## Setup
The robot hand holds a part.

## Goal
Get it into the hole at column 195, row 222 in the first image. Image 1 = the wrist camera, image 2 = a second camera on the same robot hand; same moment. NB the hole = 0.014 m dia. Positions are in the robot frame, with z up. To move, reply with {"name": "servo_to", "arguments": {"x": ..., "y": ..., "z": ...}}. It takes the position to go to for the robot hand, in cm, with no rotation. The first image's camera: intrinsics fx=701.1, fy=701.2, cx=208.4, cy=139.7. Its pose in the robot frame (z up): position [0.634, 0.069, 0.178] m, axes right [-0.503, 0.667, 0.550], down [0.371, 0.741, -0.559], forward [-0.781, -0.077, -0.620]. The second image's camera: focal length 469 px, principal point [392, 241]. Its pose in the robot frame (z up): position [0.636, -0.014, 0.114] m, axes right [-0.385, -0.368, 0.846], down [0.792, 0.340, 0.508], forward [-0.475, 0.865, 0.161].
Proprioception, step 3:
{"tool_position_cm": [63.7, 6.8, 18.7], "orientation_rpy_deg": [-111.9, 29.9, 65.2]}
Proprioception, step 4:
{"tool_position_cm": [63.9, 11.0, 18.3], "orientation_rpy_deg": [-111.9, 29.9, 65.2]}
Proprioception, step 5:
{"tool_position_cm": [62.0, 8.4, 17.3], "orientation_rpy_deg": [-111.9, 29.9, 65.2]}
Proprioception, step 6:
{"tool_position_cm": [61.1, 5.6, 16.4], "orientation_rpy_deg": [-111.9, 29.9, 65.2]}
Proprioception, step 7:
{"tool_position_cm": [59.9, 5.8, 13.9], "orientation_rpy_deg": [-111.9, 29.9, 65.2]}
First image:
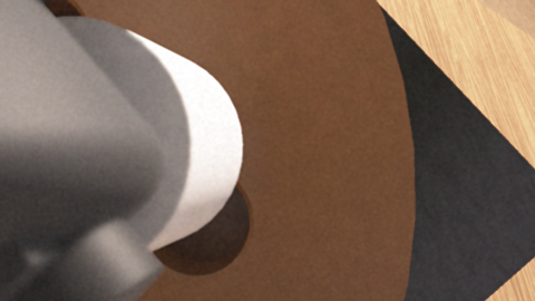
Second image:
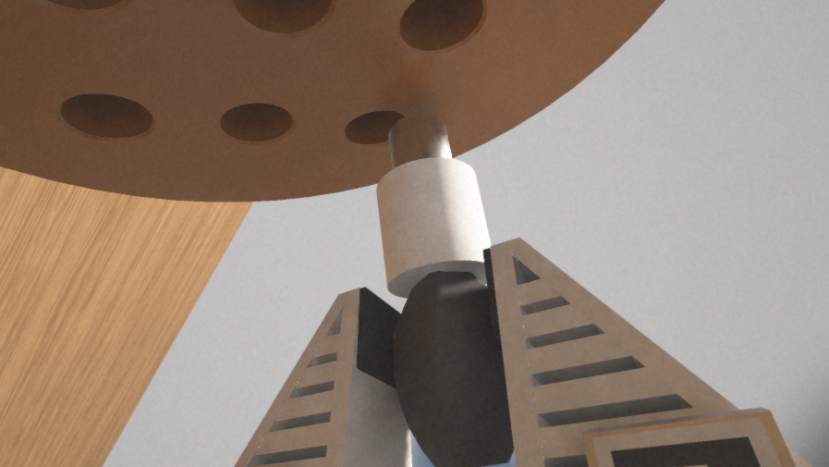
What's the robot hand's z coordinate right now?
13.9 cm
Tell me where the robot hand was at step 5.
[62.0, 8.4, 17.3]
